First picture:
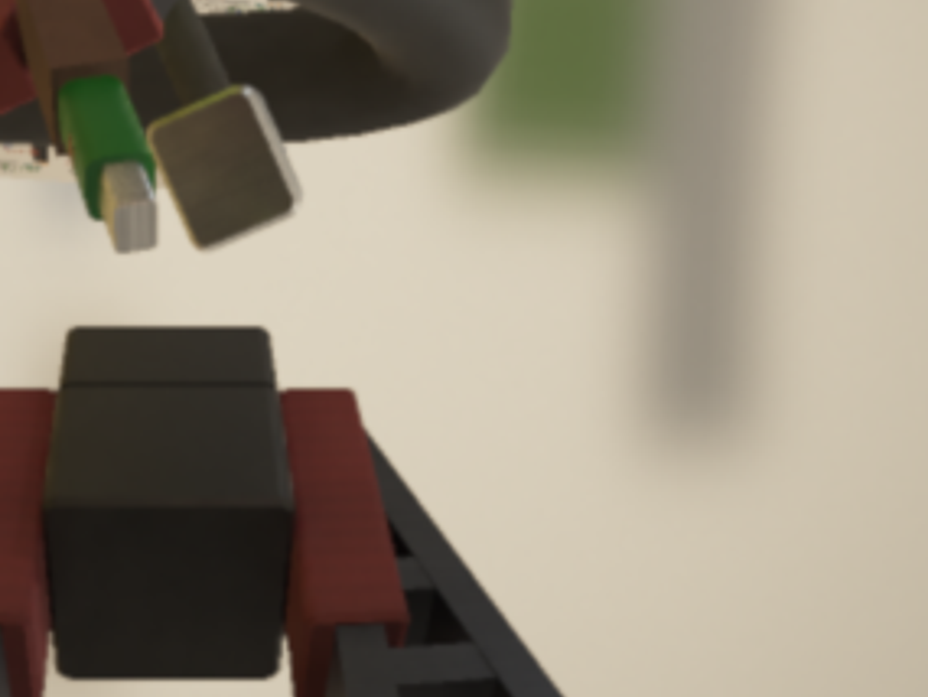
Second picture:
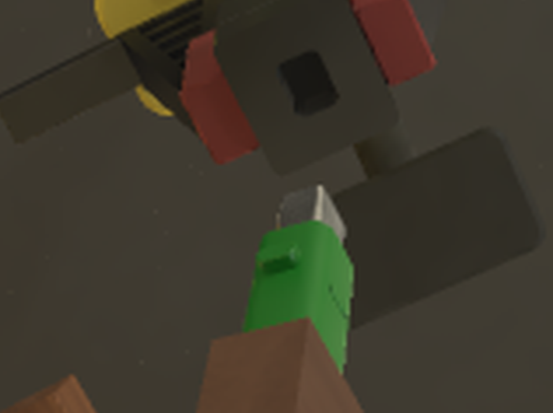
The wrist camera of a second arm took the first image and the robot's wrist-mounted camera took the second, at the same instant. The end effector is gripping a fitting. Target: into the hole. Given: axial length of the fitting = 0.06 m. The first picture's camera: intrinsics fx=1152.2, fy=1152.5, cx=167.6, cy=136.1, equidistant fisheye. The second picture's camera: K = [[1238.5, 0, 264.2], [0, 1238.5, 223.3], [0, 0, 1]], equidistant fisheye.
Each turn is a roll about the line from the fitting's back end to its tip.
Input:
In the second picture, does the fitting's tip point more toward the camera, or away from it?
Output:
away
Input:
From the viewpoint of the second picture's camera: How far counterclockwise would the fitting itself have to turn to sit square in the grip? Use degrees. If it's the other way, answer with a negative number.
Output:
-25
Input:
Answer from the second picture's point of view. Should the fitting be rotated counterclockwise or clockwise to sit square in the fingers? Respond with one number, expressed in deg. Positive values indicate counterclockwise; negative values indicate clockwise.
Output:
-25
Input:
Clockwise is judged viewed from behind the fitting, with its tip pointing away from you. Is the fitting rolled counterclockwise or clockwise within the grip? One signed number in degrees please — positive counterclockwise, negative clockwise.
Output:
25
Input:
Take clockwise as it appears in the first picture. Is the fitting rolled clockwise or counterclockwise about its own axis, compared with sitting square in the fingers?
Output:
clockwise
